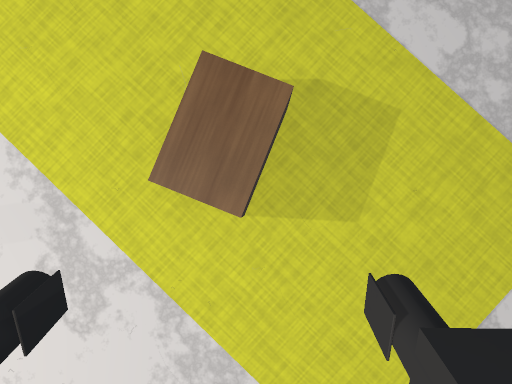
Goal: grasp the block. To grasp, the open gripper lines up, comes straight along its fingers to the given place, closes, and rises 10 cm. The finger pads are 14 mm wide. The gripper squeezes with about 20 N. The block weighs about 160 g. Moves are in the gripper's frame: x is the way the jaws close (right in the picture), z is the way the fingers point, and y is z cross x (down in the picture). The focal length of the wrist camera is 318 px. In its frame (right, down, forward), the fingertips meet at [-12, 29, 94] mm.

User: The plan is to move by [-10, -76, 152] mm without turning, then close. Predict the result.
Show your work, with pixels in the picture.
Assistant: Open fingertips: [160, 61] and [291, 61]
Their height above the table: 35 mm
Way in: clear.
The fingers overlap it by 17 mm from their tips.
They meet a corner or a slope.
That's too steep for friction to hold.
Answer: It slips out as the fingers close.
